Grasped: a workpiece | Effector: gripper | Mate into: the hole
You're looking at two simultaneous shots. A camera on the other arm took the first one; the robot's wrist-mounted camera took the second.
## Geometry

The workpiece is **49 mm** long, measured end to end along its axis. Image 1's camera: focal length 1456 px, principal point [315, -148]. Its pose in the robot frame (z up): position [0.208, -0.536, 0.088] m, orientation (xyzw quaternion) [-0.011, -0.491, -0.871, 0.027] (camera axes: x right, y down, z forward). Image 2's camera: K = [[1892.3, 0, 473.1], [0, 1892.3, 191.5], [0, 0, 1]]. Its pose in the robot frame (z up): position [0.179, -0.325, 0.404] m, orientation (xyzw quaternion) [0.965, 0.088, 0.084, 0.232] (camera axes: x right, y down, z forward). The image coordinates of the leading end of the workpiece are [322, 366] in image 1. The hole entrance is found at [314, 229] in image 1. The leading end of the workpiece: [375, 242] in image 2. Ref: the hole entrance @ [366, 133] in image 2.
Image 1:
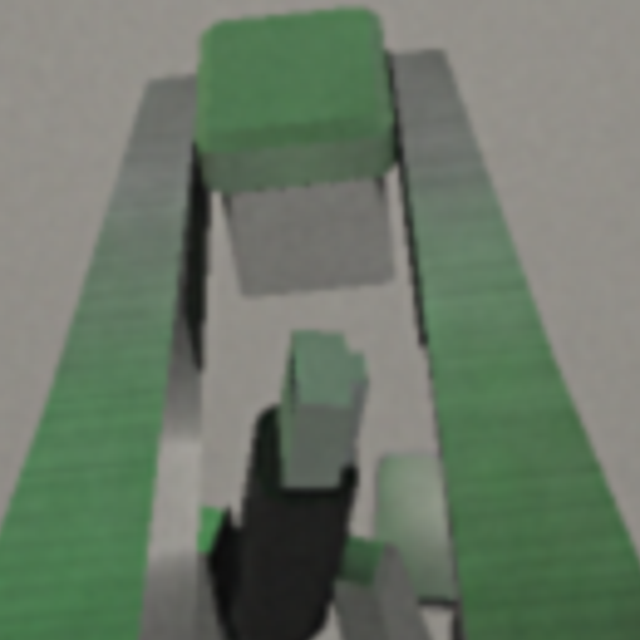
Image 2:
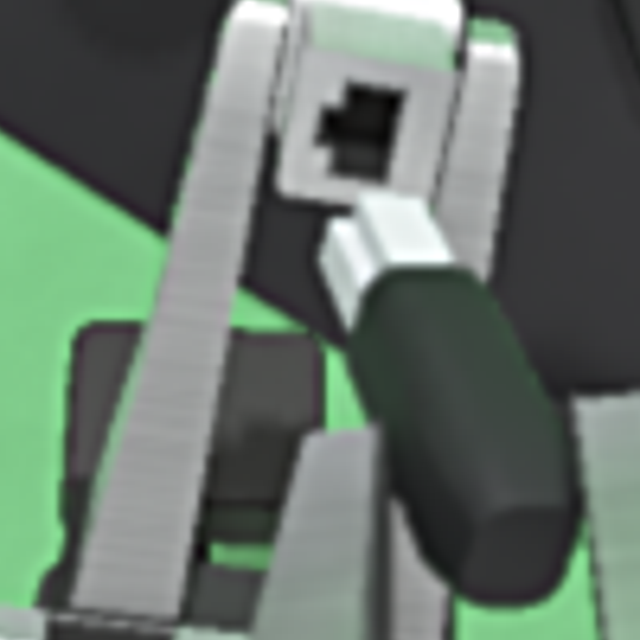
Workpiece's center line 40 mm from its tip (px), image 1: [282, 573]

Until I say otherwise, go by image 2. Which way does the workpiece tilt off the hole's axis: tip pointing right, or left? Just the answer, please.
Left

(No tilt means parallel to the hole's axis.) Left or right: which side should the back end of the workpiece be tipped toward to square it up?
Left
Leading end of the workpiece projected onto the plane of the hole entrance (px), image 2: [372, 159]

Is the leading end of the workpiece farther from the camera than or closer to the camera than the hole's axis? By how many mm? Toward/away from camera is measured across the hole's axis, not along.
Farther, 3.3 mm

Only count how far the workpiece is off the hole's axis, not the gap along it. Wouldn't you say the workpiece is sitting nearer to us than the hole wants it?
No
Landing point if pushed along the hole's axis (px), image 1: [304, 250]
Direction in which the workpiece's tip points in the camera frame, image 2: [-0.29, -0.51, 0.81]
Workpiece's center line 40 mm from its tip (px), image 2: [488, 487]

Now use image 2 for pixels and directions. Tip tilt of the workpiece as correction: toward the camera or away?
As correction, the tip should be tilted 6° away from the camera.

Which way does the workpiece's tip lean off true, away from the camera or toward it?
Toward
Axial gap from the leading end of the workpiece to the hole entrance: 20.1 mm
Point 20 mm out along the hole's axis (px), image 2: [369, 214]
